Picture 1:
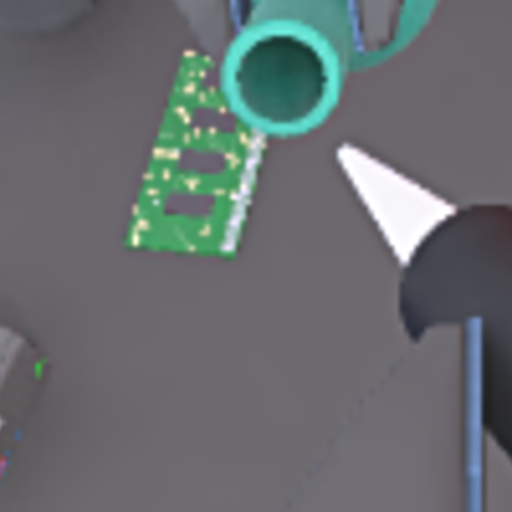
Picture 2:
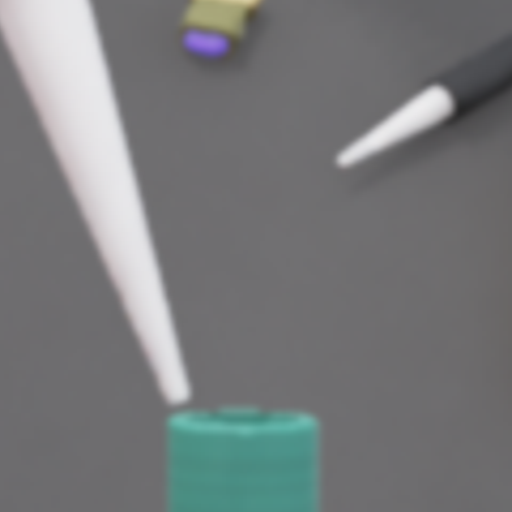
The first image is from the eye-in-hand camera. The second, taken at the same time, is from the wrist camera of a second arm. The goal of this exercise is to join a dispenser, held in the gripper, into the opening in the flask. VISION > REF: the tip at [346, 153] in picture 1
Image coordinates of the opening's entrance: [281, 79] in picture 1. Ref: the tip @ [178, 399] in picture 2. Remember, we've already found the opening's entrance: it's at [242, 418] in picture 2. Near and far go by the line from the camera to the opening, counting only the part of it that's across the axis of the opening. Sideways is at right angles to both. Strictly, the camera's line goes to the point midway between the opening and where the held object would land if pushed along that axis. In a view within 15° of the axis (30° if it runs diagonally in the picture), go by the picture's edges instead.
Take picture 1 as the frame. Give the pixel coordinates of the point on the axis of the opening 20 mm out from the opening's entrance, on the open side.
[263, 118]
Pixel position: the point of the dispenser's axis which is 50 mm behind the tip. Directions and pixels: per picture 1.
[469, 275]
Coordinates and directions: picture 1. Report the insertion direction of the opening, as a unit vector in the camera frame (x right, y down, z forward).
[0.02, -0.14, 0.99]
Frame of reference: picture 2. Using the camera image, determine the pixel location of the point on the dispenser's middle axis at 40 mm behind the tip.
[64, 71]
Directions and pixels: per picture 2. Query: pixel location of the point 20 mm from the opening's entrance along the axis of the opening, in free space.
[242, 231]
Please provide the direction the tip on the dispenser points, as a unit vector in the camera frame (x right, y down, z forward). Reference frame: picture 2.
[0.33, 0.94, -0.03]
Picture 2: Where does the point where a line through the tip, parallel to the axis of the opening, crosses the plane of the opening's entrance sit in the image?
[178, 408]
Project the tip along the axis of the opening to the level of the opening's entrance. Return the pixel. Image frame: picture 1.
[346, 151]
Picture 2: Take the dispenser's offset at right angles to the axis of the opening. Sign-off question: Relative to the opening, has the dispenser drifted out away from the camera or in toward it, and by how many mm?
Out away from the camera, 11.1 mm
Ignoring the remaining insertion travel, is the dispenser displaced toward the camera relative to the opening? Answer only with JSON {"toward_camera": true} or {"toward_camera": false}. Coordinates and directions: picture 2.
{"toward_camera": false}
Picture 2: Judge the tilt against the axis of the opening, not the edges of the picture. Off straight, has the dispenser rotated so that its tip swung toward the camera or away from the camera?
Toward the camera
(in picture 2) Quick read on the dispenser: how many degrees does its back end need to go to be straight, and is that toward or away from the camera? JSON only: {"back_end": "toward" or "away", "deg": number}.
{"back_end": "toward", "deg": 3}
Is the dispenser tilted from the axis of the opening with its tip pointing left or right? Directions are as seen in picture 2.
Right
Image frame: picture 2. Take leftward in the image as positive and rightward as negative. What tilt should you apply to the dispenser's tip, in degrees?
20°
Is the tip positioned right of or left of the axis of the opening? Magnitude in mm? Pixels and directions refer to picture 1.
Right, 11.6 mm
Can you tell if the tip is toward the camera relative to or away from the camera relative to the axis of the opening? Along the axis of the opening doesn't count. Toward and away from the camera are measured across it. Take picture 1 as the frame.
Away
